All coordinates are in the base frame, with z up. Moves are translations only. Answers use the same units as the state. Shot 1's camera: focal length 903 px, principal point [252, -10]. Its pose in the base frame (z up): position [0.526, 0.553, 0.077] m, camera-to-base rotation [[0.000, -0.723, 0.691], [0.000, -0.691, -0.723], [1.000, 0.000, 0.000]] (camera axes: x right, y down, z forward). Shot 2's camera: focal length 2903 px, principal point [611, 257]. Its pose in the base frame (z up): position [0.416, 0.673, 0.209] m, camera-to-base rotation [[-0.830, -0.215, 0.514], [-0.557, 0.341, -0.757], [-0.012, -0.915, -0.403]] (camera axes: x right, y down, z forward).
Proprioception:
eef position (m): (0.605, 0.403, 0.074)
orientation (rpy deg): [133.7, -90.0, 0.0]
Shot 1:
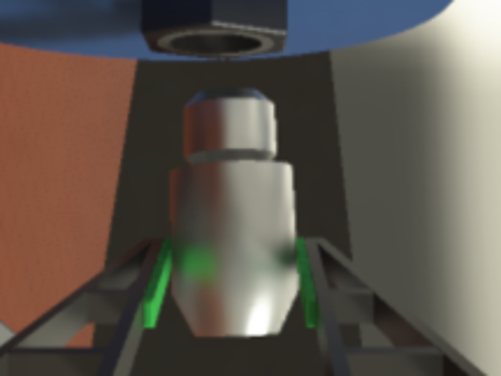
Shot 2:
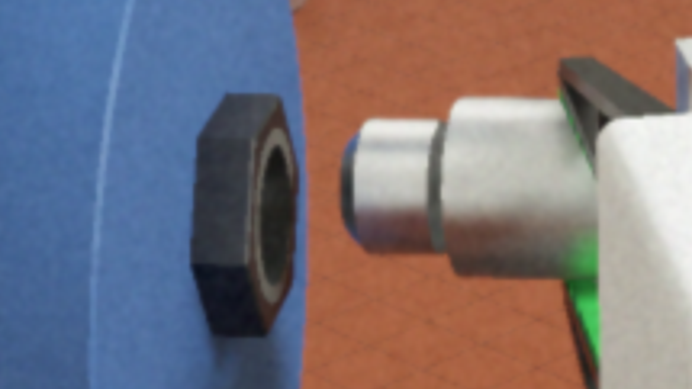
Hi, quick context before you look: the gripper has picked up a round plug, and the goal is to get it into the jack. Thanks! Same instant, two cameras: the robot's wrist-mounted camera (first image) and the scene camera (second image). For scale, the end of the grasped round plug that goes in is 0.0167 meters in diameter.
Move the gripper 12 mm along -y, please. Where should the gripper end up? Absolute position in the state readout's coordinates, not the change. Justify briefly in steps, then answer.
Now at (0.605, 0.403, 0.074)
Move by (0.000, -0.012, 0.000)
x: 0.605 + 0.000 = 0.605
y: 0.403 - 0.012 = 0.391
z: 0.074 + 0.000 = 0.074
=> (0.605, 0.391, 0.074)
